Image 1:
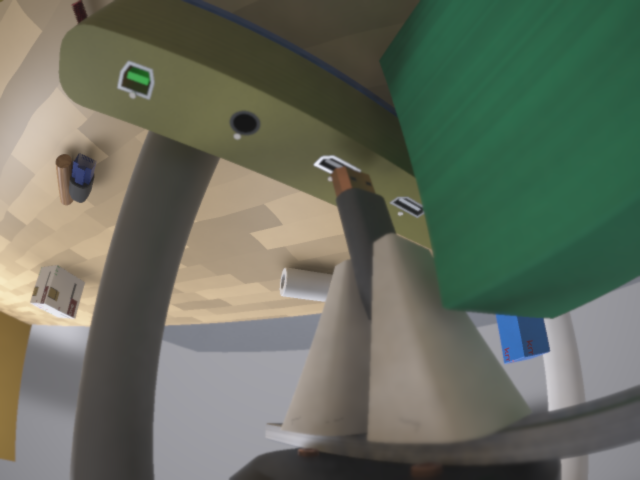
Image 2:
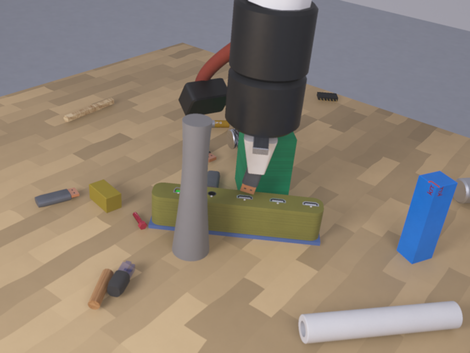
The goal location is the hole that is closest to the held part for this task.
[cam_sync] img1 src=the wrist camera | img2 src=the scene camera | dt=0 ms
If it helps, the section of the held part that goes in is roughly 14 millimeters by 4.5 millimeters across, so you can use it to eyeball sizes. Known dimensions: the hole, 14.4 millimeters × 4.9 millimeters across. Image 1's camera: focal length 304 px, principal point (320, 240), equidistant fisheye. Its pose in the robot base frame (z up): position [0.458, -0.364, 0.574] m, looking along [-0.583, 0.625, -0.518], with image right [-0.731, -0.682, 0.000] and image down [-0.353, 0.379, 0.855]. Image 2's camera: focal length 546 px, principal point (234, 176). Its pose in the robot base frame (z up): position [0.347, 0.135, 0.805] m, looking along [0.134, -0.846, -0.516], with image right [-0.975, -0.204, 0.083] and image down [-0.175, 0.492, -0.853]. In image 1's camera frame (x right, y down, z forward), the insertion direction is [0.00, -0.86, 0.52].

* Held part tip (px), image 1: (352, 174)
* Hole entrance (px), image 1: (340, 169)
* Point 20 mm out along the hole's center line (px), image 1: (343, 221)
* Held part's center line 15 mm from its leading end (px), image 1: (365, 216)
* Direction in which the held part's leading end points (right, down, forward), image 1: [-0.19, -0.88, 0.43]
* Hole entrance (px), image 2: (244, 196)
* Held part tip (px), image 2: (246, 191)
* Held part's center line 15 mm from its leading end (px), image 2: (251, 179)
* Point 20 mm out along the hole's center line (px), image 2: (246, 179)
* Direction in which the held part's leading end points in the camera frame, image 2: [-0.29, 0.83, 0.48]
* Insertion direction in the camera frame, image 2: [-0.08, 0.85, 0.52]
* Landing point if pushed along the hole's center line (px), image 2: (246, 195)
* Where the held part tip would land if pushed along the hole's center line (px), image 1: (351, 164)

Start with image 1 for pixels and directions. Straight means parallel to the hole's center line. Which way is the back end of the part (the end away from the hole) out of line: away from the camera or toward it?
Away from the camera

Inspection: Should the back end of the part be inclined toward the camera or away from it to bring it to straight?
The back end should be inclined 7° toward the camera.

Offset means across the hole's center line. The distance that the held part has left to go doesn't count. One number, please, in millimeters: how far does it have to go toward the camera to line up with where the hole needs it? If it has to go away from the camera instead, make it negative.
-1.7 mm

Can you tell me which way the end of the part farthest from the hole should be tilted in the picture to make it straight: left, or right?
Left

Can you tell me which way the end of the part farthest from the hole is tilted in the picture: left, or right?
Right

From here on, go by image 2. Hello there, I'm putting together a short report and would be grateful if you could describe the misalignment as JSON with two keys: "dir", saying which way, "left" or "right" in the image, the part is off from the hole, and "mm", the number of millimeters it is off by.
{"dir": "right", "mm": 1.4}

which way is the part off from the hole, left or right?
right

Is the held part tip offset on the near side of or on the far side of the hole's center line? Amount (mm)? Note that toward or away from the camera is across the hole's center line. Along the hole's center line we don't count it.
3.6 mm to the far side

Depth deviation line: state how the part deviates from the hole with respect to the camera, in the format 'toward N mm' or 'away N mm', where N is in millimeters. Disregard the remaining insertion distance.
away 3.6 mm
